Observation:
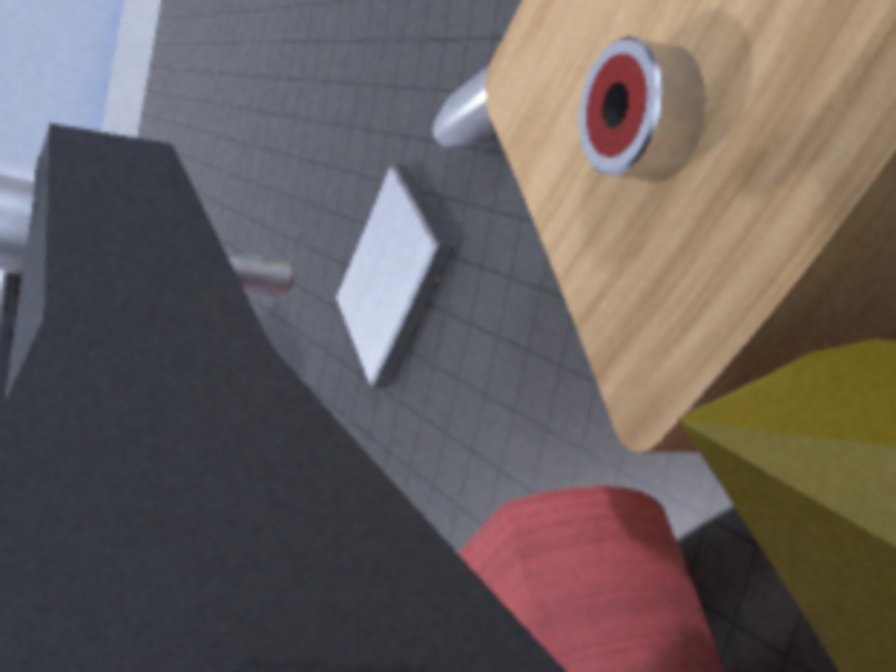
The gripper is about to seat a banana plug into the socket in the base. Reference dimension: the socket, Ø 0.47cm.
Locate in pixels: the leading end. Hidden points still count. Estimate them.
(289,280)
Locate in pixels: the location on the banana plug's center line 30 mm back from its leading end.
(12,224)
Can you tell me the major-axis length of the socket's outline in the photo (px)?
48 px
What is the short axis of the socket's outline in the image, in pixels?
26 px
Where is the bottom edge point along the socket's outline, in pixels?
(612,128)
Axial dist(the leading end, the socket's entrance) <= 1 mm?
No
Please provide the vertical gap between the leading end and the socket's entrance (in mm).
24.3 mm
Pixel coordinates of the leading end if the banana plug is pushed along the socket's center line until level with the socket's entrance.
(485,302)
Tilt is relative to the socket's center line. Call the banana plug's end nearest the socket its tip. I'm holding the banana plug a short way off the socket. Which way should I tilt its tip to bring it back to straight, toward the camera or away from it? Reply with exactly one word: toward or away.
away
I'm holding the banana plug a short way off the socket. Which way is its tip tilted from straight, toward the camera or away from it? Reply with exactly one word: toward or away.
toward
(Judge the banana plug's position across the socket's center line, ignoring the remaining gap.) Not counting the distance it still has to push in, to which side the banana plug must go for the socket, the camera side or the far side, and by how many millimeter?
To the camera side, 19.9 mm.
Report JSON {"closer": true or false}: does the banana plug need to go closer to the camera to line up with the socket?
{"closer": true}
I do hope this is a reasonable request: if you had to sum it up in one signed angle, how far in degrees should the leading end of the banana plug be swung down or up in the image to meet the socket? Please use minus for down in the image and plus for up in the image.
+3°
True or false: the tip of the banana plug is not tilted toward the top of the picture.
True
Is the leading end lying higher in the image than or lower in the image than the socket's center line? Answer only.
Lower
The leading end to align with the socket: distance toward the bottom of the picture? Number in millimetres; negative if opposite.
-22.5
